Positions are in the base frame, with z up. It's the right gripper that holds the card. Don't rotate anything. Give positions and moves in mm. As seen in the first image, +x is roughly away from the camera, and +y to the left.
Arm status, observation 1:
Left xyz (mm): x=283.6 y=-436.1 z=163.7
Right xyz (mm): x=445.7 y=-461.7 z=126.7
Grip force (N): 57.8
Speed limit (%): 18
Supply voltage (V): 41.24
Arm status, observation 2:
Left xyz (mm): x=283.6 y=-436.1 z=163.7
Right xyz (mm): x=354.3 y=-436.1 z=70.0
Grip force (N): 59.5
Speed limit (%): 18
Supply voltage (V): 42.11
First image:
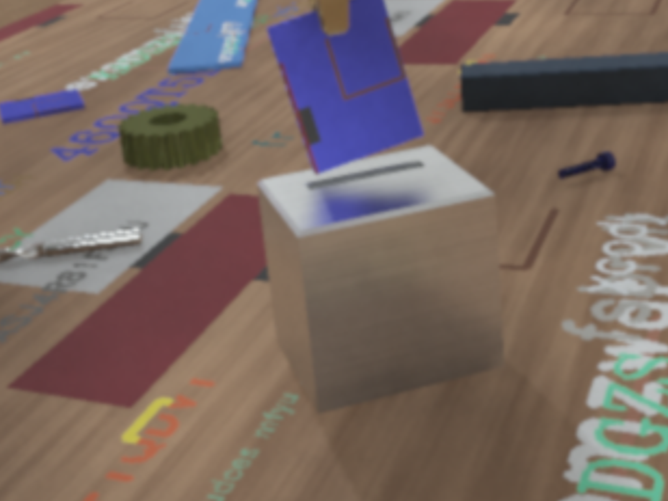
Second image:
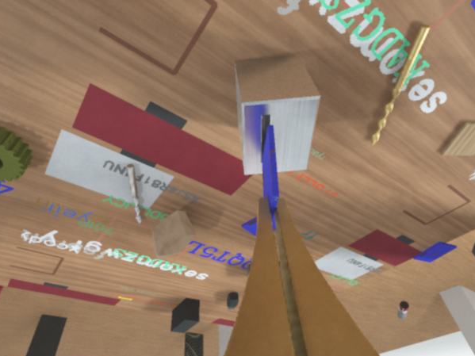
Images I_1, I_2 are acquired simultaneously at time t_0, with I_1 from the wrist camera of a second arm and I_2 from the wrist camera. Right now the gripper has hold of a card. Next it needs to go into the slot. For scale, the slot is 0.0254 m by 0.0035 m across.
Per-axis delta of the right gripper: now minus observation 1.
x=-91.4 y=25.6 z=-56.7

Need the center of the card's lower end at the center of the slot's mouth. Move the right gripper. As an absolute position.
x=354.0 y=-435.2 z=65.7

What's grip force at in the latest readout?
59.5 N
